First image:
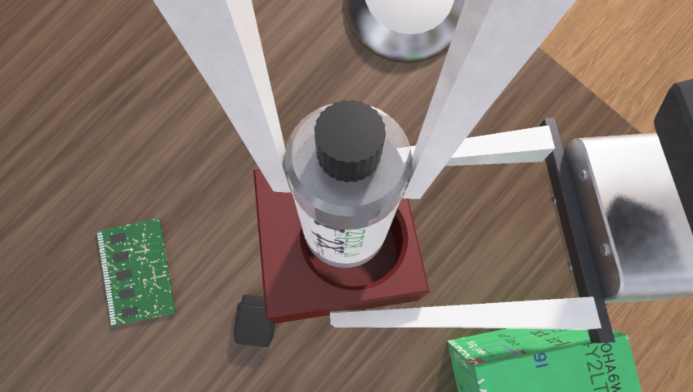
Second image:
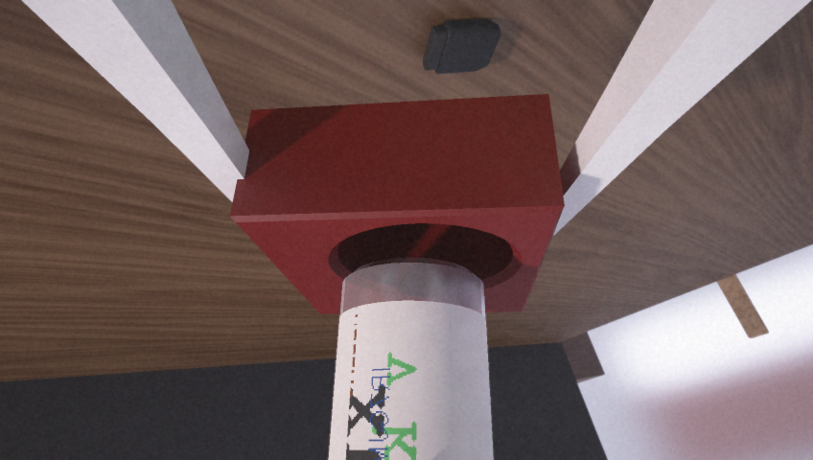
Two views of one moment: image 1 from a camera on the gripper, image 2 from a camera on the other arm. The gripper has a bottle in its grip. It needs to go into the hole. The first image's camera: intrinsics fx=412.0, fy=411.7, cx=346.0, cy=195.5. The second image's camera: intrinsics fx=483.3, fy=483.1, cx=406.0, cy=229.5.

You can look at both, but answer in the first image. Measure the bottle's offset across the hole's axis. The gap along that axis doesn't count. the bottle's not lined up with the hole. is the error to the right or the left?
to the left
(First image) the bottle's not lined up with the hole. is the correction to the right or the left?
to the right
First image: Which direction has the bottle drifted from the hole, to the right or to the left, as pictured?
It has drifted to the left.
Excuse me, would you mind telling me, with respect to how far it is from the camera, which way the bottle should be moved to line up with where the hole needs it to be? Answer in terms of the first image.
Nearer the camera
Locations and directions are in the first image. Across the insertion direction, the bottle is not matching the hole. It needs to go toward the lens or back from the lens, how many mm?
Toward the lens, 2.1 mm.
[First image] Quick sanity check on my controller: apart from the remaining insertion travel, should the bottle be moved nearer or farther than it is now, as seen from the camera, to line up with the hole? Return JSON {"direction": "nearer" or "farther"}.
{"direction": "nearer"}
